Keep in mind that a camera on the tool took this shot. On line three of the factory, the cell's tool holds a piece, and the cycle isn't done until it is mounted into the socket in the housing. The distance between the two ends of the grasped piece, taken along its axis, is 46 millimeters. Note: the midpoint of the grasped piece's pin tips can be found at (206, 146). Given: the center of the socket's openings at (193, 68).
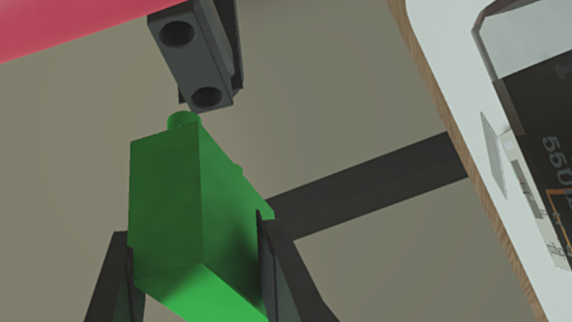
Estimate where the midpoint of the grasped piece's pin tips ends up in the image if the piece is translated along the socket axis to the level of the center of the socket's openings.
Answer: (201, 89)
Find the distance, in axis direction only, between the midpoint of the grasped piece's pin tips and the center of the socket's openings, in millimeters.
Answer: 20.4 mm
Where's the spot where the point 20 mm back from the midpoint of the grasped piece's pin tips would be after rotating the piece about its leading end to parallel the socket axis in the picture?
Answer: (212, 209)
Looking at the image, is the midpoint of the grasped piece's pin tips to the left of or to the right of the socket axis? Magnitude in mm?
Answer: right, 1.9 mm
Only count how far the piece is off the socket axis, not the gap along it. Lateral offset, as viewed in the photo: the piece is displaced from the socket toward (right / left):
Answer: Right
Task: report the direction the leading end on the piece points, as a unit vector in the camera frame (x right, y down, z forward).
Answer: [-0.05, -0.82, 0.58]
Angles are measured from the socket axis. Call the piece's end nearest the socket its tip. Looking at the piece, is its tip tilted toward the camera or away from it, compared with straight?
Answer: toward
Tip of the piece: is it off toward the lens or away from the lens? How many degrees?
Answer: Toward the lens, 2.4°
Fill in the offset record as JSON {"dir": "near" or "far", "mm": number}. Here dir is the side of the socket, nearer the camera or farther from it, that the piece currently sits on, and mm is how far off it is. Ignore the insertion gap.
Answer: {"dir": "far", "mm": 9.2}
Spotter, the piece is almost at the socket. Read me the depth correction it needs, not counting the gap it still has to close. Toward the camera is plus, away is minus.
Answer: +9.2 mm
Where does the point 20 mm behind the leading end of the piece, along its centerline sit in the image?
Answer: (209, 211)
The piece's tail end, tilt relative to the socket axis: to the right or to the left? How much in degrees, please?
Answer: left, 1.8 degrees
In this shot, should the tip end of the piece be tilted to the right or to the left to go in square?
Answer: It should be tilted to the left.
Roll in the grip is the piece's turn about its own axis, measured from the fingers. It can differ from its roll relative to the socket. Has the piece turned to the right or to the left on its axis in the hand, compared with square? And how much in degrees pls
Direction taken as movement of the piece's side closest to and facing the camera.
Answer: left, 23.7 degrees
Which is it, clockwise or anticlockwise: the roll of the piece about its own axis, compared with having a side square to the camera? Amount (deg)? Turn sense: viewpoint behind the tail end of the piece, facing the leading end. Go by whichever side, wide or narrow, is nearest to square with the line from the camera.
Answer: anticlockwise, 23.5 degrees
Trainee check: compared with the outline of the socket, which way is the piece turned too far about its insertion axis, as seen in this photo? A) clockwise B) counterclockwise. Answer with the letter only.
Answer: B
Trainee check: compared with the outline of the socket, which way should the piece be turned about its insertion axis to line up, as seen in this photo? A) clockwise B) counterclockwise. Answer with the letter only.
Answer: A
